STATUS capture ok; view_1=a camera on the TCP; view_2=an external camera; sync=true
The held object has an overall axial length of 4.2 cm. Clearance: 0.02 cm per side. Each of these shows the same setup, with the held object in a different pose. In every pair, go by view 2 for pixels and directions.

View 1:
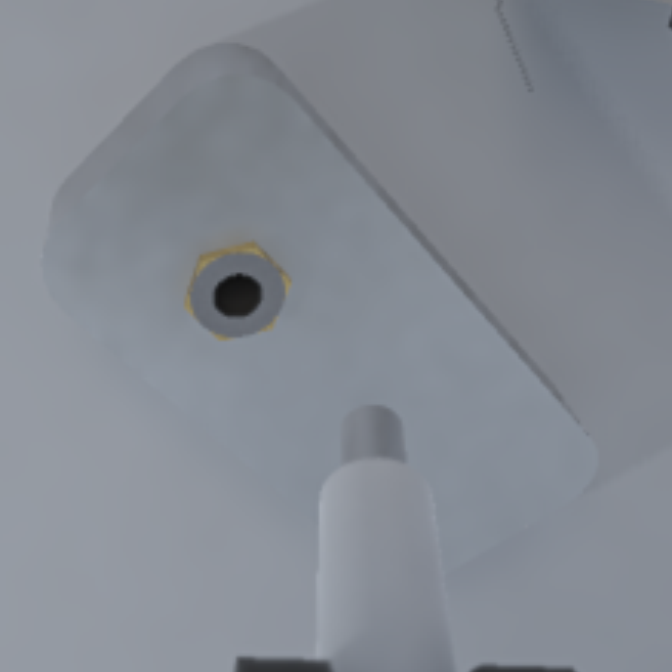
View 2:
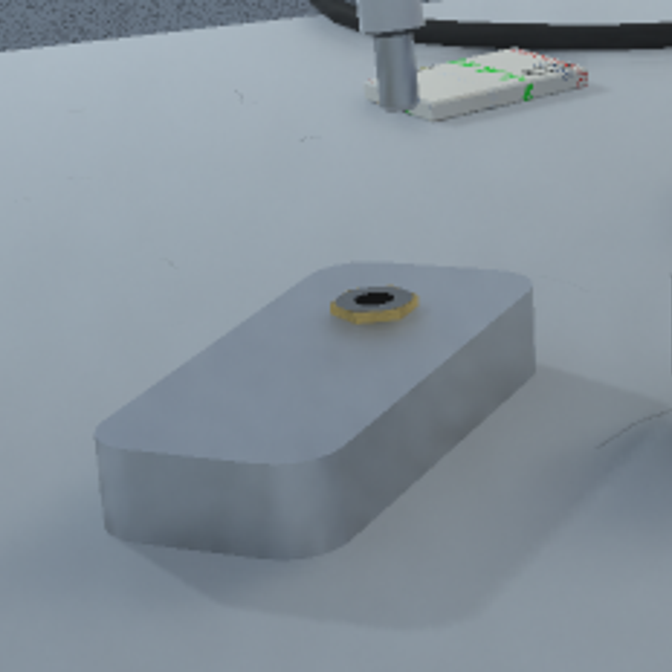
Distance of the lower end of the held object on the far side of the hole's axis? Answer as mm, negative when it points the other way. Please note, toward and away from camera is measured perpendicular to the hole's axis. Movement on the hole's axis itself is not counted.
-8
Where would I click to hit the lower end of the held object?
(400, 110)
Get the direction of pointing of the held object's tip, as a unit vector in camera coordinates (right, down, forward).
[0.13, 0.96, 0.26]

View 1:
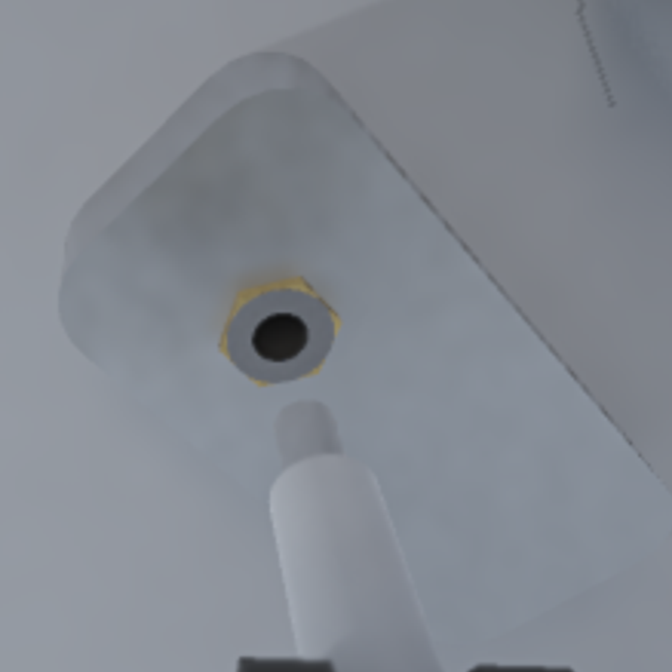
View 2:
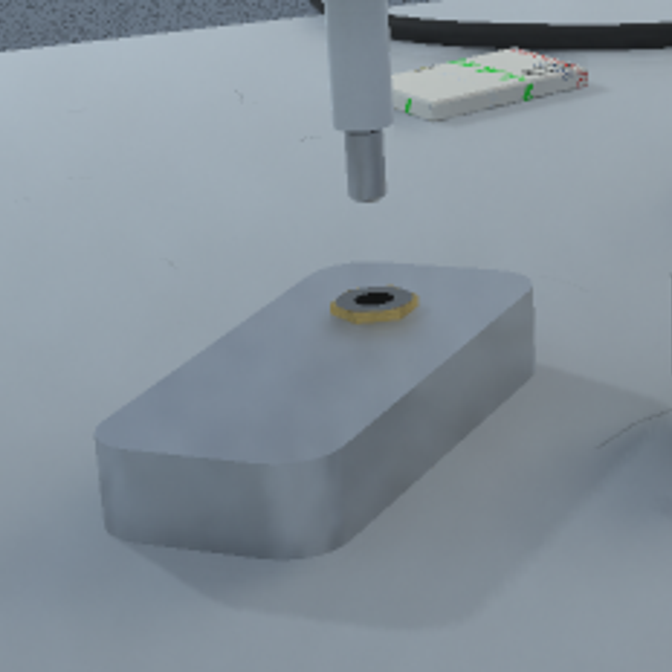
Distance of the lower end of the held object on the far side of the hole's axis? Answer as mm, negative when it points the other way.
0
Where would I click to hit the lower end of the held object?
(367, 199)
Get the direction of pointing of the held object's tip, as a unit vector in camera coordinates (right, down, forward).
[0.09, 0.90, 0.43]

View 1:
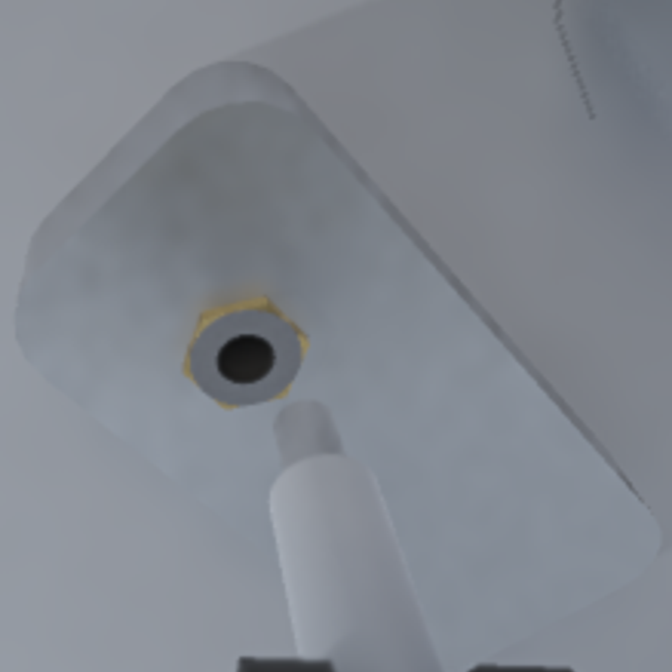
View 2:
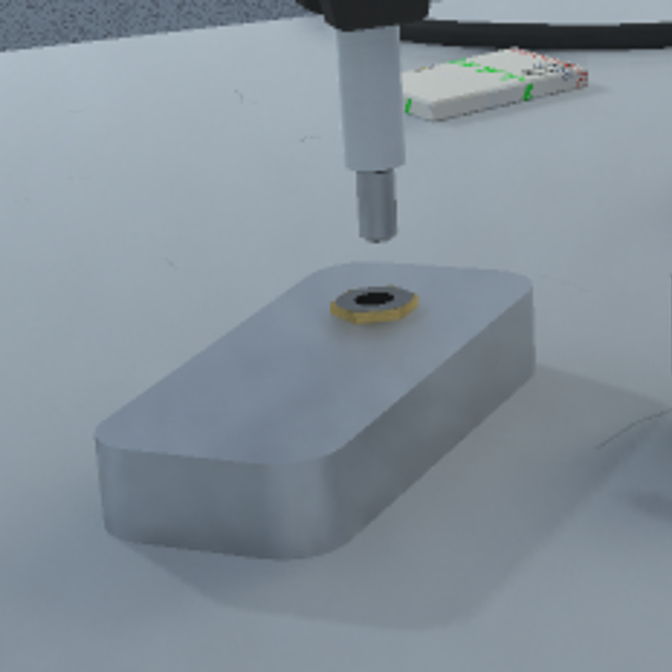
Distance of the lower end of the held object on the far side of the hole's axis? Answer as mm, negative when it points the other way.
-4
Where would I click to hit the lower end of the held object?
(378, 238)
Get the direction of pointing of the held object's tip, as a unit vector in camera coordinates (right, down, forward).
[0.09, 0.90, 0.43]

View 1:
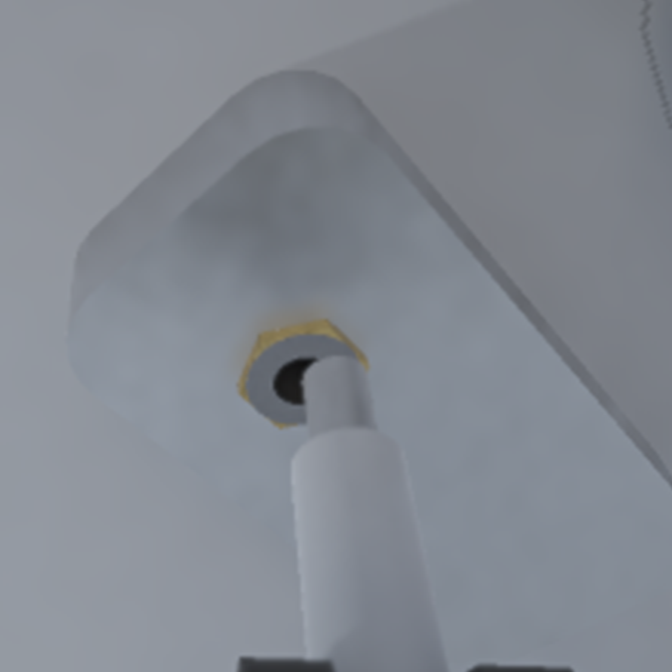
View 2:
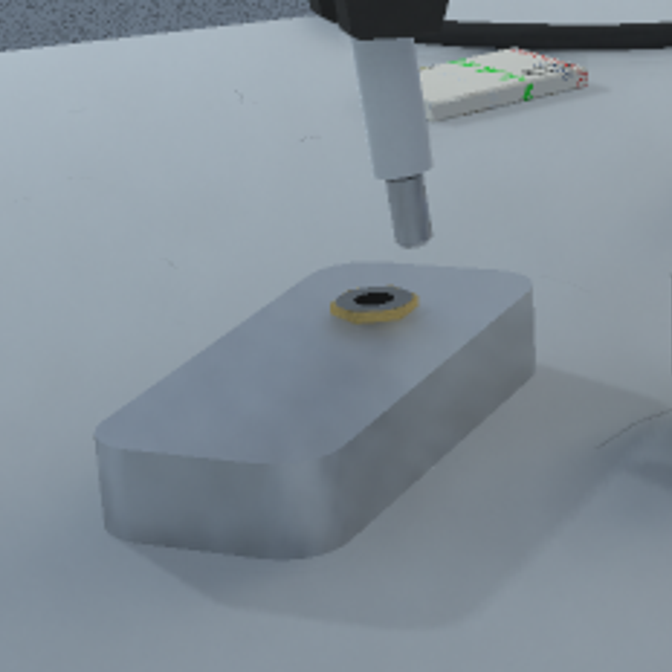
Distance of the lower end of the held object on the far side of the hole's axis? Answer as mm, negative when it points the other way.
1
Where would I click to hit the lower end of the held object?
(415, 244)
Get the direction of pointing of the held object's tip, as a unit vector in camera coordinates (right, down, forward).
[0.19, 0.90, 0.39]

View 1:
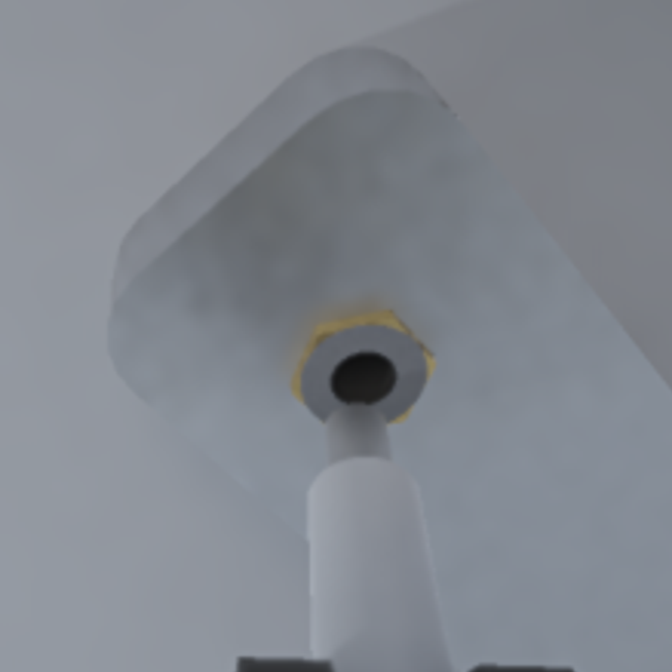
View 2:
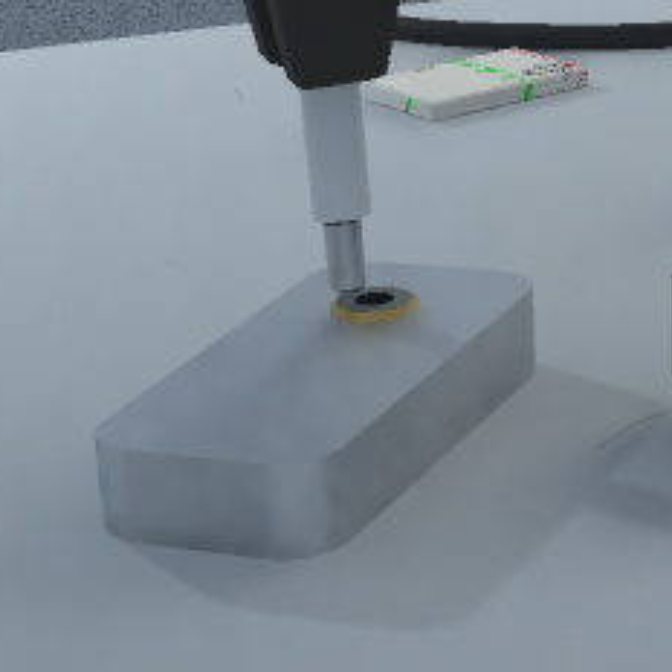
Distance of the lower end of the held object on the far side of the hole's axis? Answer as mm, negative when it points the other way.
-1
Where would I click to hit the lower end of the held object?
(348, 290)
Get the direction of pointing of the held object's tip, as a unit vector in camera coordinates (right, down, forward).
[0.12, 0.93, 0.34]

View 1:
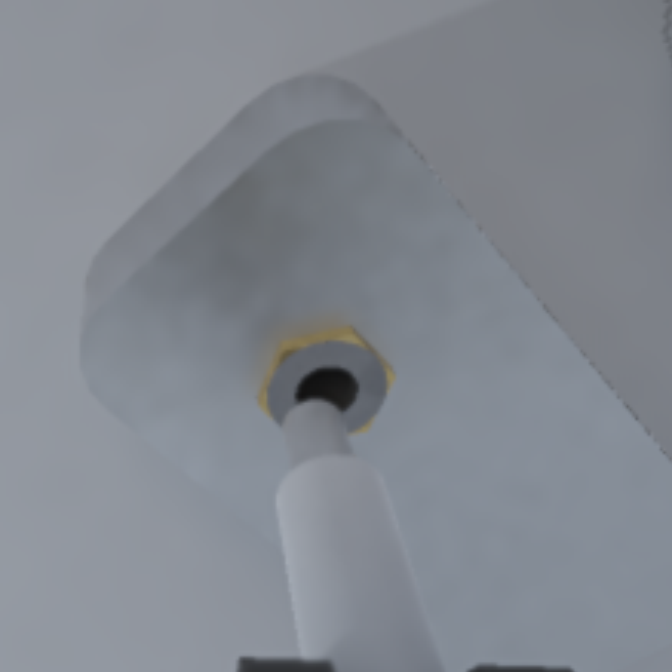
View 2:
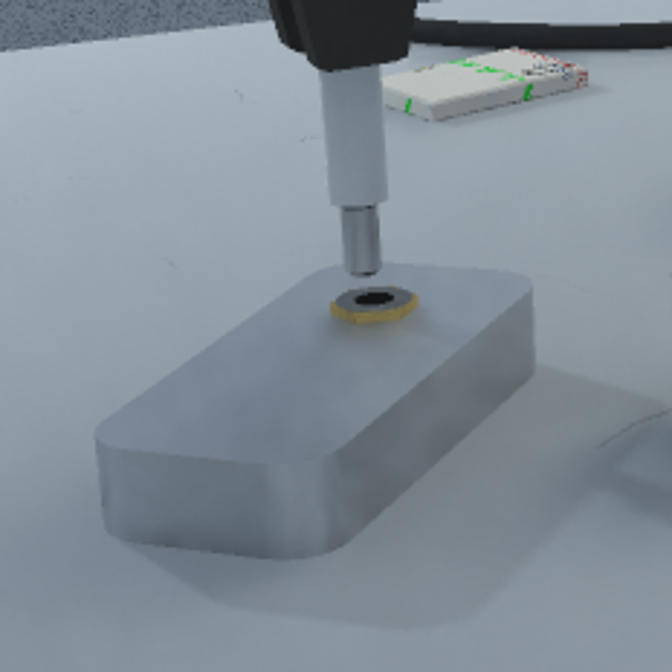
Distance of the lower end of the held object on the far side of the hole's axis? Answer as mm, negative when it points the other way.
2
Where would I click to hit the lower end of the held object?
(363, 273)
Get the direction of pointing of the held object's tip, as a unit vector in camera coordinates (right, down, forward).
[0.10, 0.91, 0.41]
